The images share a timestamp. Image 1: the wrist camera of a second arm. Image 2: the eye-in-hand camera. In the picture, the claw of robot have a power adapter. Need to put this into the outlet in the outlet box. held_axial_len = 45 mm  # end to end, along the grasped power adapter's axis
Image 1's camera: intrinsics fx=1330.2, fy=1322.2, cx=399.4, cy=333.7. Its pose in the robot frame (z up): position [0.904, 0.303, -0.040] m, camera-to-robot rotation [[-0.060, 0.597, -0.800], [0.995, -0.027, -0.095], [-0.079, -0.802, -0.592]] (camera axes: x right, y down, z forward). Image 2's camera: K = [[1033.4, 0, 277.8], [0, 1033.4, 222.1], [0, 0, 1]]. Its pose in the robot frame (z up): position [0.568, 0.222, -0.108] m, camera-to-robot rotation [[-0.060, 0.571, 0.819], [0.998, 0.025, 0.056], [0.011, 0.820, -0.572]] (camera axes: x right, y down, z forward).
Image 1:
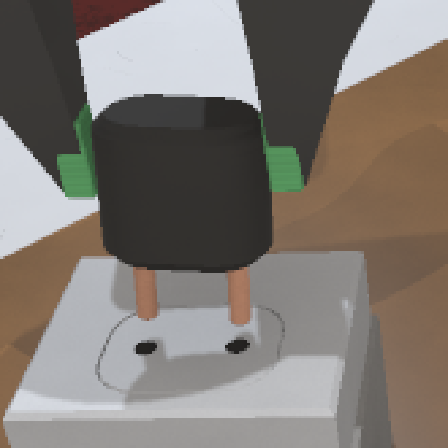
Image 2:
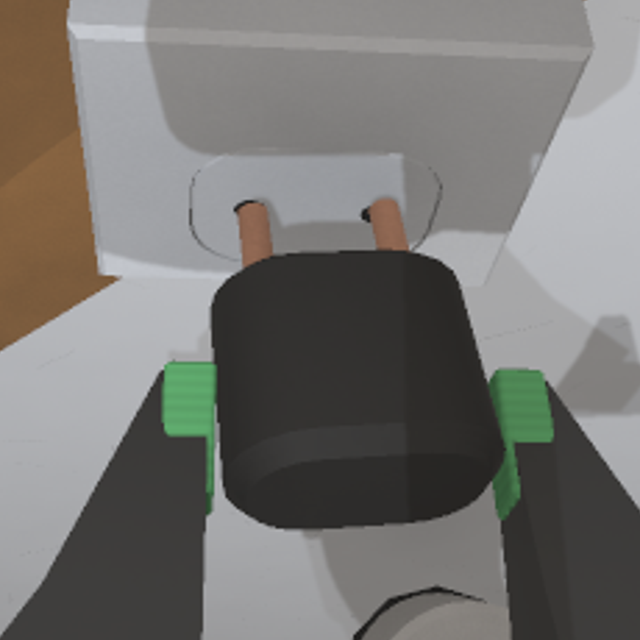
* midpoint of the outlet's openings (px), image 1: [191, 346]
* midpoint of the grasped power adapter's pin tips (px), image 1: [194, 318]
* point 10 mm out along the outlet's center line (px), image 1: [182, 306]
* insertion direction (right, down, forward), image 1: [0.08, 0.80, 0.59]
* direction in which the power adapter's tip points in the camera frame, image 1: [-0.01, 0.87, 0.49]
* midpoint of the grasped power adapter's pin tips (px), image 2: [318, 208]
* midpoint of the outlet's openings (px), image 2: [313, 212]
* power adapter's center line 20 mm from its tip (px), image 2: [338, 320]
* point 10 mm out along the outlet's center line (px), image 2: [315, 268]
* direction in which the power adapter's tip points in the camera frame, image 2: [-0.10, -0.74, 0.66]
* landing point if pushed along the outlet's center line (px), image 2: [317, 190]
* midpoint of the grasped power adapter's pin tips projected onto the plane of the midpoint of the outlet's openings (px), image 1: [197, 331]

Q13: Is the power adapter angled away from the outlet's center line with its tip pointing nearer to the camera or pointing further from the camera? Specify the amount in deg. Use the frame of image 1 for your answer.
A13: 5° nearer

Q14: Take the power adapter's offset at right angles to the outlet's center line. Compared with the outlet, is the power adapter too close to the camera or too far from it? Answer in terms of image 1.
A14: Too far

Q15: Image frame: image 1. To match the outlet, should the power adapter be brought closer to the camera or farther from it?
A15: Closer

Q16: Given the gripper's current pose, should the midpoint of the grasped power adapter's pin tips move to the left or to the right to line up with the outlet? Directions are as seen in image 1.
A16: left

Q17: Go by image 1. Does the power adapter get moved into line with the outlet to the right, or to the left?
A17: left

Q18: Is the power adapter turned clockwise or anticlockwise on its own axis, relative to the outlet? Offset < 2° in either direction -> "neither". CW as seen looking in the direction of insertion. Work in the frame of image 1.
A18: neither

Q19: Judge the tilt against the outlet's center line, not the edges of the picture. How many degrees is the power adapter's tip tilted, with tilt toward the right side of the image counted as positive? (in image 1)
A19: -7°
